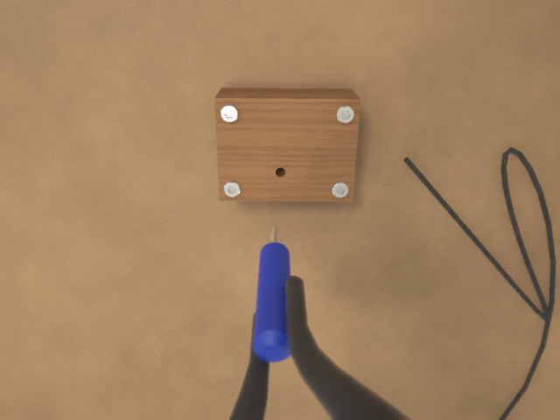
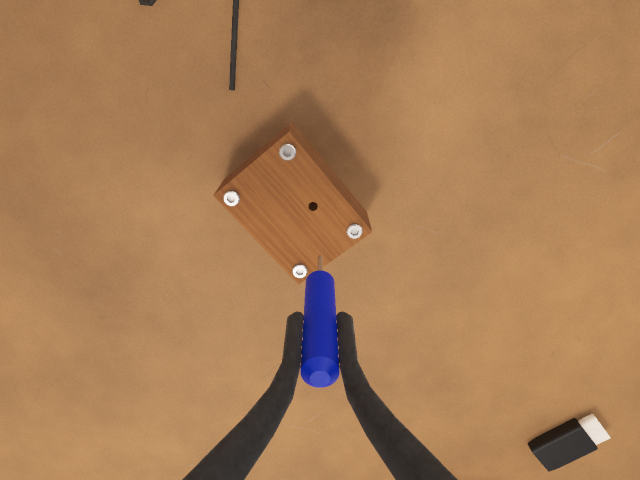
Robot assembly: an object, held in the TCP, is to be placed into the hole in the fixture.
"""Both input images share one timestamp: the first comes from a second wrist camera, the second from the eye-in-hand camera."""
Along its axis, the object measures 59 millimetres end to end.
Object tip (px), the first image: (275, 226)
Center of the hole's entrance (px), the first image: (280, 172)
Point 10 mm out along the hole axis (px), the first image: (280, 181)
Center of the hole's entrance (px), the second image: (313, 206)
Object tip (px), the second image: (320, 254)
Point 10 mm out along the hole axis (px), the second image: (312, 215)
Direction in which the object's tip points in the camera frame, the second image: [0.00, -0.41, 0.91]
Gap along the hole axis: 45.2 mm
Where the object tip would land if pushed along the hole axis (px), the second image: (319, 206)
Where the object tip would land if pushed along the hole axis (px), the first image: (275, 177)
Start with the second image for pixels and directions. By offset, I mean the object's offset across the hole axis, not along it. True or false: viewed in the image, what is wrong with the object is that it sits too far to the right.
True
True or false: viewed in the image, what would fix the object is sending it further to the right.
False
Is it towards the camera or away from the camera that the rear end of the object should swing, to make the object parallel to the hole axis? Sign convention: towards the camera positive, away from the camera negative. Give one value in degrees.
0
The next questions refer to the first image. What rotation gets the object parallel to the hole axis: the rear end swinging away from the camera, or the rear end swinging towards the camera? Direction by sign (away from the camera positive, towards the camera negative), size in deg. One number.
0
